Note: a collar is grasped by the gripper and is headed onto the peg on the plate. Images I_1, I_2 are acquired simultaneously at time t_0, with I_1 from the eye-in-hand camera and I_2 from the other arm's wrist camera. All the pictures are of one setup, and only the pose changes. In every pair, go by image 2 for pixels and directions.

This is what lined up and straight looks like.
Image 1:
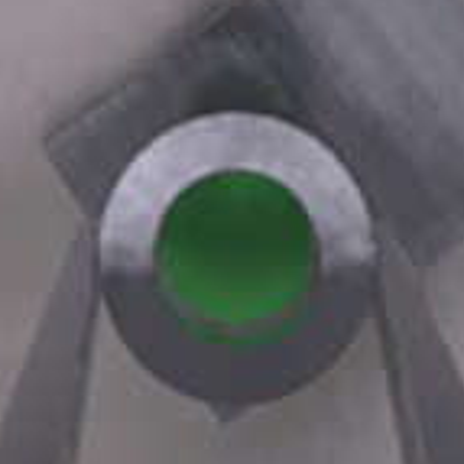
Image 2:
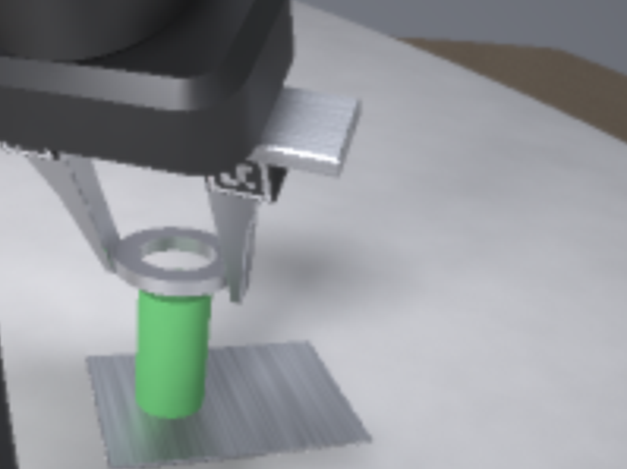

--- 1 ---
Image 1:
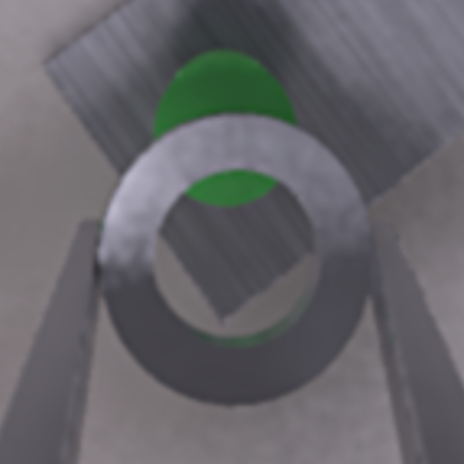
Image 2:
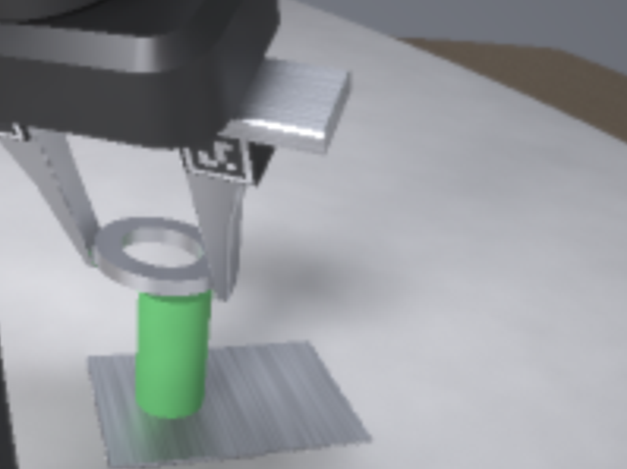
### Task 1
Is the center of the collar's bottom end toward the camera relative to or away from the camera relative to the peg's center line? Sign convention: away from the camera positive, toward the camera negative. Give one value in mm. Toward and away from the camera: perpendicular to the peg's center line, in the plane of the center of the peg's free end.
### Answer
-13.8
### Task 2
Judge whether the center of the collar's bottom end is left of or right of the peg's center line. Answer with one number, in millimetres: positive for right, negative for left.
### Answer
-5.1
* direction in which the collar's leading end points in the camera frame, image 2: [-0.14, 0.85, 0.51]

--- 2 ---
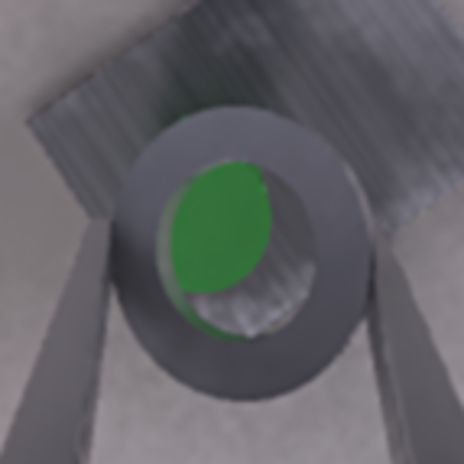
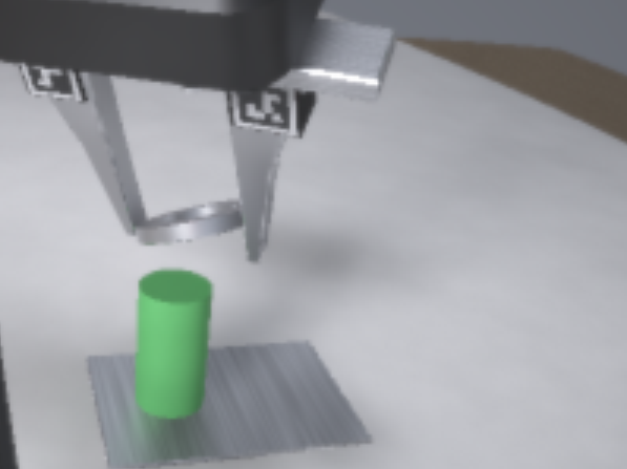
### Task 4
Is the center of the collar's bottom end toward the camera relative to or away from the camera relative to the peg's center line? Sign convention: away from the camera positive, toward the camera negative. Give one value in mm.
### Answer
-1.5
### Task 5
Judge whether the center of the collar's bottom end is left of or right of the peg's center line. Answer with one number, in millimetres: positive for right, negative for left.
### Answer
+6.5
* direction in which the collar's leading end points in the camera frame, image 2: [0.21, 0.96, 0.21]

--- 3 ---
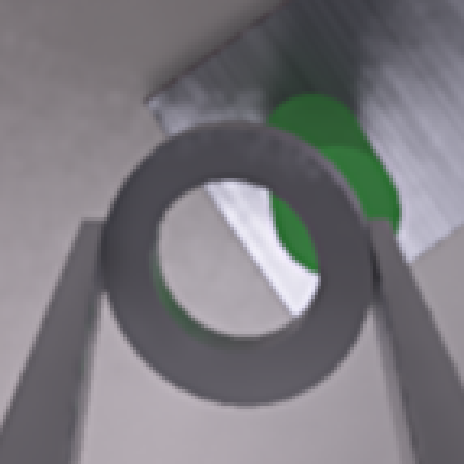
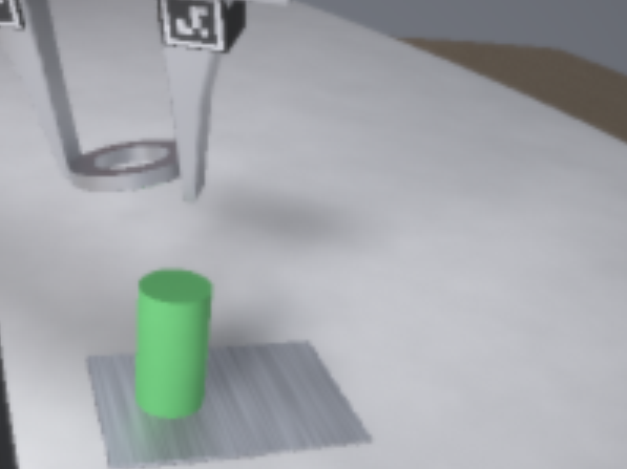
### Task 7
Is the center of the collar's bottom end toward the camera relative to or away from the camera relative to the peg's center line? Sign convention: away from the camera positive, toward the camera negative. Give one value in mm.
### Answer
+11.6
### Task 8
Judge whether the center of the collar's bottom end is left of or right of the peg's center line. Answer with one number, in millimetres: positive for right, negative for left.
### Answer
-14.4
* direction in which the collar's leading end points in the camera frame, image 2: [0.13, 0.90, 0.42]

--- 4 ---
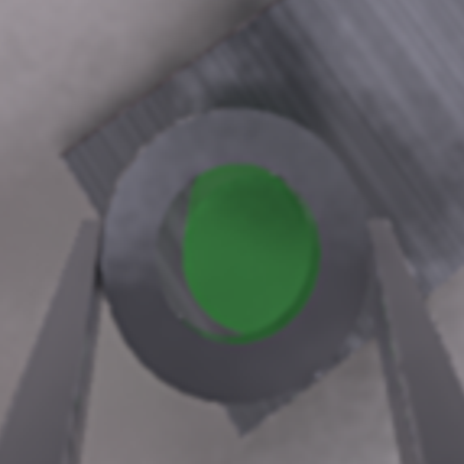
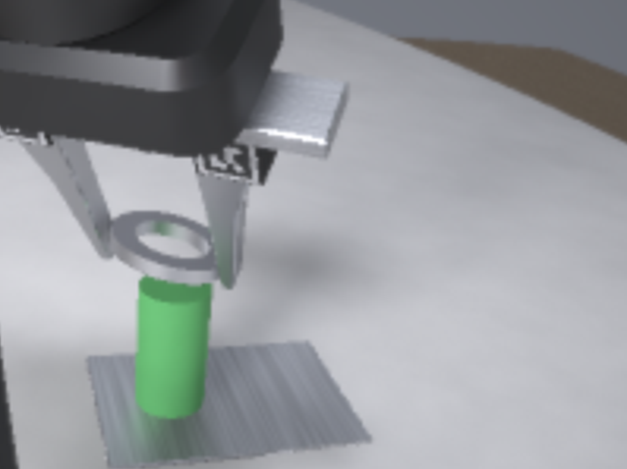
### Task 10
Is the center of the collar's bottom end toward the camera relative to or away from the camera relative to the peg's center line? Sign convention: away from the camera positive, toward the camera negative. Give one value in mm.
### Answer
+4.1
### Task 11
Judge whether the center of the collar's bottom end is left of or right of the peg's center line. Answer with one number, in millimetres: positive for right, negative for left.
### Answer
-2.7
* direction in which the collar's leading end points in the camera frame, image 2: [-0.25, 0.84, 0.48]
